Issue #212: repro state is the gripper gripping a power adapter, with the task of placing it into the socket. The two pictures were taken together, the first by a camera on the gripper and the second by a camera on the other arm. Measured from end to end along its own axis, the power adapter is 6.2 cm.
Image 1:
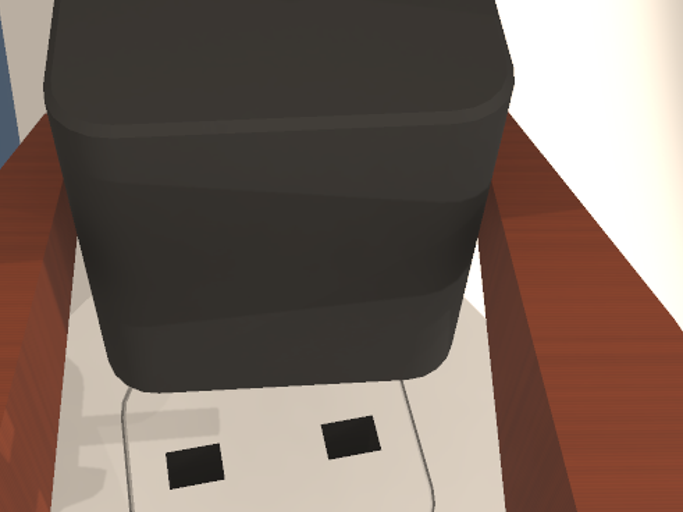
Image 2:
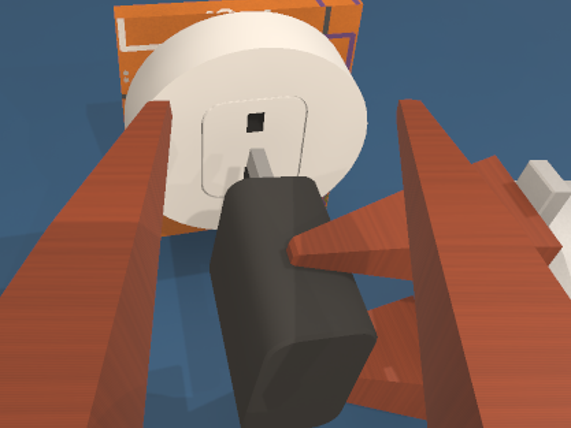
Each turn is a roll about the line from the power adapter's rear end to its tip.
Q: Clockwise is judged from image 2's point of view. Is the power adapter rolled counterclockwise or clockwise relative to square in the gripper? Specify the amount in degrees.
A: 3° counterclockwise
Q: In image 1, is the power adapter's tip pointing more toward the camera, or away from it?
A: Away
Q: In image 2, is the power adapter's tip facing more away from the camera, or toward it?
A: Away
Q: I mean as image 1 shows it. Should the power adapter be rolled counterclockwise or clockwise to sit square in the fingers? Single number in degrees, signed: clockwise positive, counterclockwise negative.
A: 3
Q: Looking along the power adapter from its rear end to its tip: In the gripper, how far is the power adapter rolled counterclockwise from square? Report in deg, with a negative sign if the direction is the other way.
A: 3
